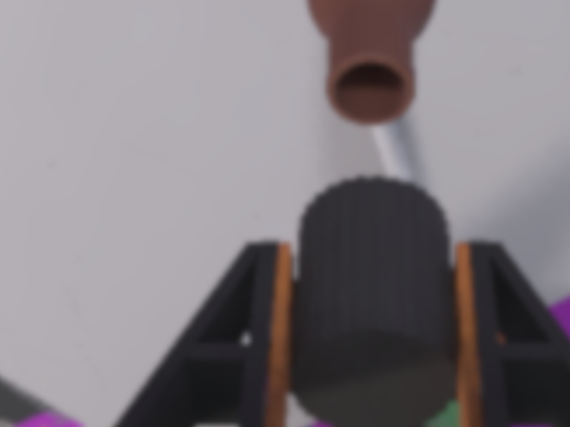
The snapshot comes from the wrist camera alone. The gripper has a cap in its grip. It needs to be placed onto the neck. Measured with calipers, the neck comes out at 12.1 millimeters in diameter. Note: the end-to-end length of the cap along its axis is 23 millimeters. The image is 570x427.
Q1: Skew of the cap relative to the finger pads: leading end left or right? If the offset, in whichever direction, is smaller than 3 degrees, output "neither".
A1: neither
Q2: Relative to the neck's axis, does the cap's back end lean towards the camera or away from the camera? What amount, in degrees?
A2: Towards, 0.1 degrees
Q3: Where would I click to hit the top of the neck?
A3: (370, 92)
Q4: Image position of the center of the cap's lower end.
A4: (374, 231)
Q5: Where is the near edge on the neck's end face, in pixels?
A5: (370, 54)
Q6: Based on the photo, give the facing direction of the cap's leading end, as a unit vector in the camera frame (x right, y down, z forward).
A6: [0.00, -0.72, 0.69]
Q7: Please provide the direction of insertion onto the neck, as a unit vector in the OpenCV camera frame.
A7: [0.00, -0.72, 0.69]
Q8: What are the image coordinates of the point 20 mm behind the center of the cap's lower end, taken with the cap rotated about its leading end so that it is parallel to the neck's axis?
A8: (373, 365)
